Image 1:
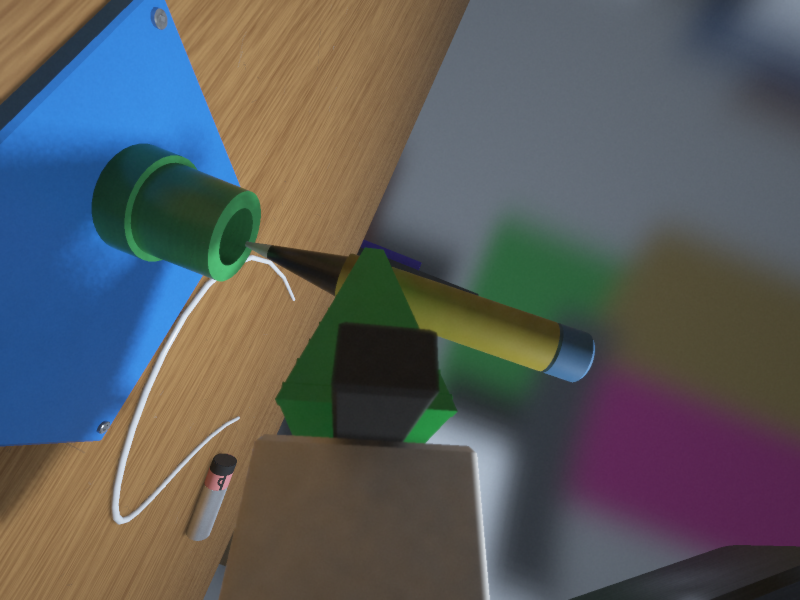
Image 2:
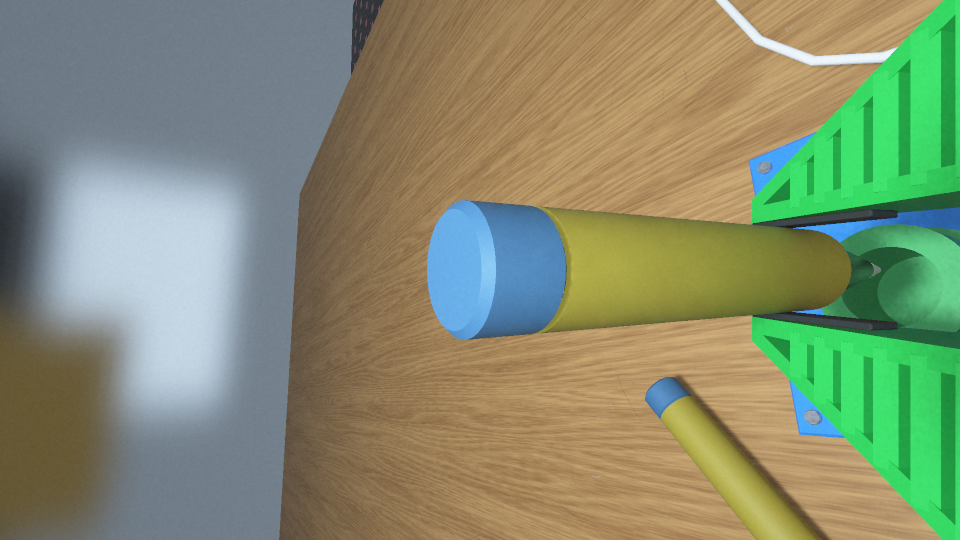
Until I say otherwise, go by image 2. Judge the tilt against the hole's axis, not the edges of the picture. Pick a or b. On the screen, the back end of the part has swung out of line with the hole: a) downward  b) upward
a

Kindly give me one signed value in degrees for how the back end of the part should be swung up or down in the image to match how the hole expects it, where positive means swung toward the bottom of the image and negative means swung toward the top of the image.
-5°

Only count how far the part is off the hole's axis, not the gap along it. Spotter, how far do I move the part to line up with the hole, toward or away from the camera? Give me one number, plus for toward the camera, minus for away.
+2 mm

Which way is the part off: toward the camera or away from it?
Away from the camera, 2 mm.

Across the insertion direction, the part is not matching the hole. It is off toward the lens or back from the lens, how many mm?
Back from the lens, 2 mm.

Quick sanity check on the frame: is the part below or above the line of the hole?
Above

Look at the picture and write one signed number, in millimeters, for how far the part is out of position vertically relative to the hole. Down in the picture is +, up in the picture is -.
-3 mm
